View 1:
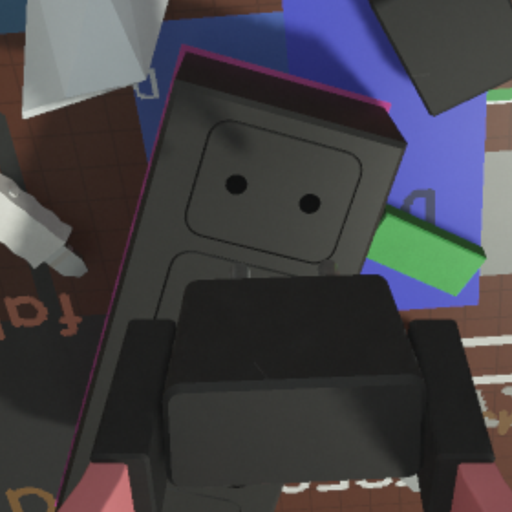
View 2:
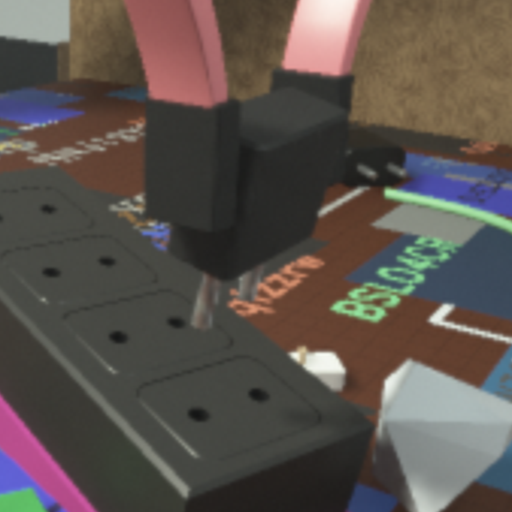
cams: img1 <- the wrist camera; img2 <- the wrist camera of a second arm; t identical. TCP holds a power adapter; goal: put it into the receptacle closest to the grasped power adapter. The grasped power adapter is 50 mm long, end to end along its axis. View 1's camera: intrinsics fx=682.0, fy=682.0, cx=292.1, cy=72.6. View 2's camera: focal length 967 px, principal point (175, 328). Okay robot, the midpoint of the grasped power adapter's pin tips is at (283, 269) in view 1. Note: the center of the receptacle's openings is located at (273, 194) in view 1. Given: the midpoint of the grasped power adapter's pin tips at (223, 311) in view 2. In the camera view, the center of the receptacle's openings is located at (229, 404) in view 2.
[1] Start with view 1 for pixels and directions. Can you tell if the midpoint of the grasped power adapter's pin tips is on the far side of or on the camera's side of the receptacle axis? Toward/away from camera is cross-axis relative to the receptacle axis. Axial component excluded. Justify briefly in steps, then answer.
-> View 1: tip at (283, 269), receptacle at (273, 194)
View 2: tip at (223, 311), receptacle at (229, 404)
Let g be the gap along the axis, d the offset away from view 1's camera, and s the offset to the right in view 1
s ≈ 0.8 mm
In view 1 it looks 16.0 mm out along the axis: 0.41 g + 0.91 d - 0.01 s = 16.0
In view 2 it looks 20.9 mm out along the axis: 0.81 g + 0.22 d - 0.55 s = 20.9
Solving: g = 24.6 mm, d = 6.5 mm
Answer: Far side
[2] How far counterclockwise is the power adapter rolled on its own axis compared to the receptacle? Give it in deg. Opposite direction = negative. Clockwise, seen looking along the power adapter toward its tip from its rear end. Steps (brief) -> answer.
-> Across its tip, its midline runs from (229, 270) to (337, 267)
Matched to the receptacle, that would run from (231, 255) to (334, 282)
So it's rolled about 18° counterclockwise
Answer: 18
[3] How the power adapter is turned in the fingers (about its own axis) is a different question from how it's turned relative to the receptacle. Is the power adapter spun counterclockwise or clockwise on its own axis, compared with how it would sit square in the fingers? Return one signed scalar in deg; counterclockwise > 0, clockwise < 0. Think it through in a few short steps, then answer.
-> Across its tip, its midline runs from (229, 270) to (337, 267)
Square in the fingers, that would run from (229, 270) to (337, 267)
So it's rolled about 0°
Answer: 0
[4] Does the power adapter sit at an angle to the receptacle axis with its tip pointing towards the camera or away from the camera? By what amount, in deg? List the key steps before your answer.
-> If it were straight, the power adapter would be seen about 30° from end-on
It's seen about 28° from end-on
Its rear end leans 30 - 28 = 2° towards the camera, so its tip points away from the camera
Answer: Away, 2 degrees
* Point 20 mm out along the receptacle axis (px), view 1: (276, 232)
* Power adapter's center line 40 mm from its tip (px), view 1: (292, 391)
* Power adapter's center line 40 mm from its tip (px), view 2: (265, 156)
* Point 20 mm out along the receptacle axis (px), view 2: (245, 337)
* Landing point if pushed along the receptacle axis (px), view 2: (205, 394)
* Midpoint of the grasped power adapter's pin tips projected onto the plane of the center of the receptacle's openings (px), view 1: (278, 217)
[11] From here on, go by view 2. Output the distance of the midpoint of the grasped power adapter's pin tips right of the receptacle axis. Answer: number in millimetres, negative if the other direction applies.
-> -6.2
